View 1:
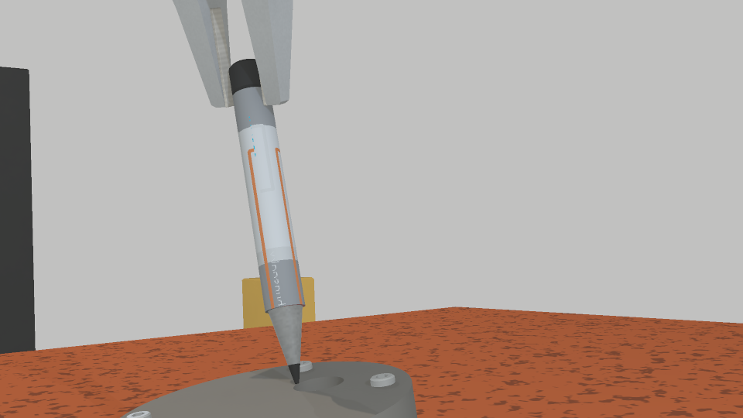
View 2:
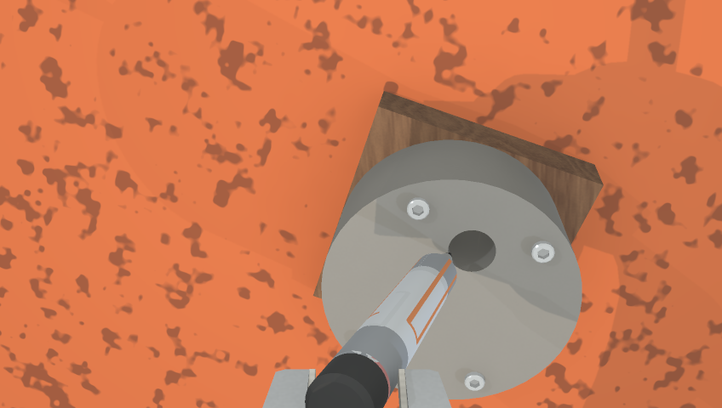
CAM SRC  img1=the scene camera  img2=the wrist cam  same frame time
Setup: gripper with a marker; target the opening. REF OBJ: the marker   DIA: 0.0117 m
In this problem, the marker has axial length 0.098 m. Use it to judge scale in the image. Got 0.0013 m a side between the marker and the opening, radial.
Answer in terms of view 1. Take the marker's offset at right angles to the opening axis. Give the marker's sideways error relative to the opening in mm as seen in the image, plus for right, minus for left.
-6 mm
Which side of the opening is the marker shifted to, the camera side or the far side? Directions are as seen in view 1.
The far side, 3 mm.
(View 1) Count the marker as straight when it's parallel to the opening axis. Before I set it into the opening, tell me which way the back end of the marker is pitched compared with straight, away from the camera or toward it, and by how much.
Away from the camera by 17.4°
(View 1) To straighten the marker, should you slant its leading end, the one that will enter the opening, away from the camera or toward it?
away
